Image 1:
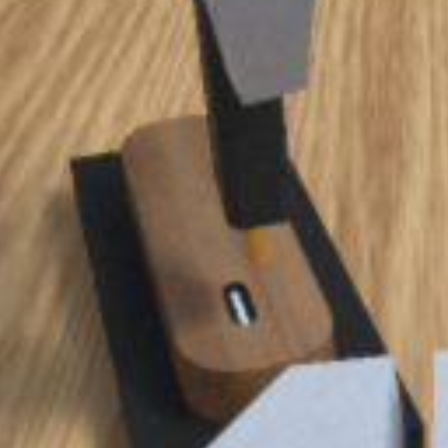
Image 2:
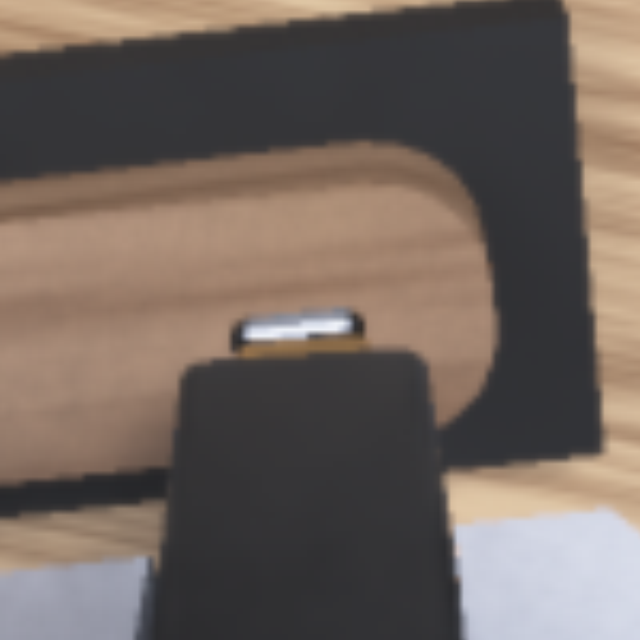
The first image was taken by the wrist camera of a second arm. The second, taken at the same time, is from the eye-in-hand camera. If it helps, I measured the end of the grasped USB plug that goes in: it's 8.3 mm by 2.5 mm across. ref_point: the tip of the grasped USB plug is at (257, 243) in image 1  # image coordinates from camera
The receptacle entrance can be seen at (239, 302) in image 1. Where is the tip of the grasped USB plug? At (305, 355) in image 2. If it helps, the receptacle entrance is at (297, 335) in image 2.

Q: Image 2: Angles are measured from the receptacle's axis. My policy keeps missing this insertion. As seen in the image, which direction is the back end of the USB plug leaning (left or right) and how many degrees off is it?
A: Right, 2 degrees
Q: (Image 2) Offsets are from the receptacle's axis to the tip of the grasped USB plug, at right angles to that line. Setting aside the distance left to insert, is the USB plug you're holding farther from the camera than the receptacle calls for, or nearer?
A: Nearer
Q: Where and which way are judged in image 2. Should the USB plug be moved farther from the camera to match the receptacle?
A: Yes
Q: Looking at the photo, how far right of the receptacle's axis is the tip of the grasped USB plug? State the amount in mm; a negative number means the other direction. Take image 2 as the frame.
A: 0.6
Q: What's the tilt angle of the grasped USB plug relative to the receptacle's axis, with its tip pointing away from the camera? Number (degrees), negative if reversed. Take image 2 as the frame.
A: -1
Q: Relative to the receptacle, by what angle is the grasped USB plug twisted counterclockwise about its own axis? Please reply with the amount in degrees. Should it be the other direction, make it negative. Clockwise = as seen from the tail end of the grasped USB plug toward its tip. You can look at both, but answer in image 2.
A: -4
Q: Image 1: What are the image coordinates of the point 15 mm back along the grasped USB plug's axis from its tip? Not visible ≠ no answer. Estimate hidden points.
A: (246, 137)
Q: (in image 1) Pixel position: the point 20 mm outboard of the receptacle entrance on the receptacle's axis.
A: (225, 164)
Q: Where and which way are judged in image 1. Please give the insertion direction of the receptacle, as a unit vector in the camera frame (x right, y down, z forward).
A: [0.00, 0.87, 0.49]
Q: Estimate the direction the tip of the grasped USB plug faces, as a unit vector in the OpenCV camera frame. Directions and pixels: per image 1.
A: [0.01, 0.86, 0.52]
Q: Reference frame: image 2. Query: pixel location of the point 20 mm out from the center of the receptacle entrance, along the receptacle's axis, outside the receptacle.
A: (288, 485)
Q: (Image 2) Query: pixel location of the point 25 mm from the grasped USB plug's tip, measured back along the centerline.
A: (309, 579)
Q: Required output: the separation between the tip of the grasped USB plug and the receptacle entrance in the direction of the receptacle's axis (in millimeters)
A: 9.0 mm
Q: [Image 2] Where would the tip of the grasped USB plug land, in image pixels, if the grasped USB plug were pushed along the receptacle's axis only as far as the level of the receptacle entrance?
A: (308, 296)
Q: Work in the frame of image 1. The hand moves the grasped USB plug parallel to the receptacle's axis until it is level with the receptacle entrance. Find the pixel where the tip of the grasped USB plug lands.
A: (262, 303)
